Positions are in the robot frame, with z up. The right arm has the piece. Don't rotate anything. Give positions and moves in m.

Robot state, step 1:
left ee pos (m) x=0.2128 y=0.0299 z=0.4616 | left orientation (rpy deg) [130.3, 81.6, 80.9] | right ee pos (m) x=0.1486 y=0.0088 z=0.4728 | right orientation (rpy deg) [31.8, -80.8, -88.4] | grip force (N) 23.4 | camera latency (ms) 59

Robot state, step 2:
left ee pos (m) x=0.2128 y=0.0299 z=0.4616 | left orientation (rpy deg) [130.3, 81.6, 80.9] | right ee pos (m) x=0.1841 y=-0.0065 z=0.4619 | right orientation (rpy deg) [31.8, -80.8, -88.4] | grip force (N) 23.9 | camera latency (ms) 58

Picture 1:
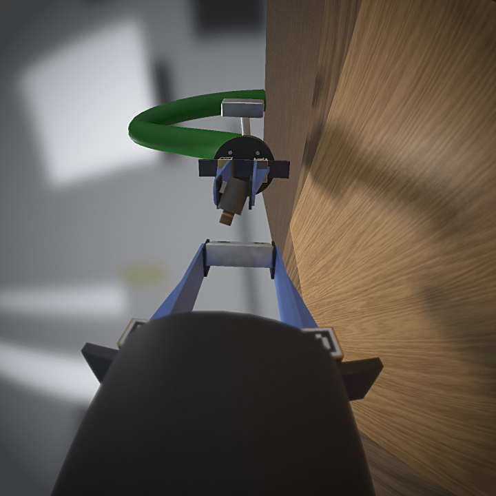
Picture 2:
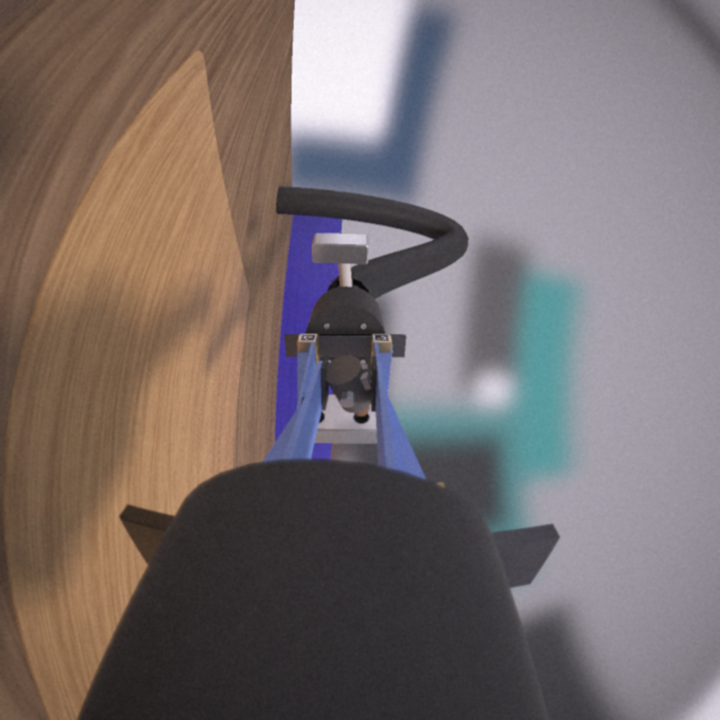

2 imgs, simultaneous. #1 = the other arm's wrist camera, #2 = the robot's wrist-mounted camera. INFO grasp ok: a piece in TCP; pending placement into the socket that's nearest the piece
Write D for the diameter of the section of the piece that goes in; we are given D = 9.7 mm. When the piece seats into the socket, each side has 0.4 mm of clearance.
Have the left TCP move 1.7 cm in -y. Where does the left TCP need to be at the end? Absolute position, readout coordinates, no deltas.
x=0.2128 y=0.0129 z=0.4616

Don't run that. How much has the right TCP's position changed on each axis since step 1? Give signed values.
x=0.0355 y=-0.0153 z=-0.0109
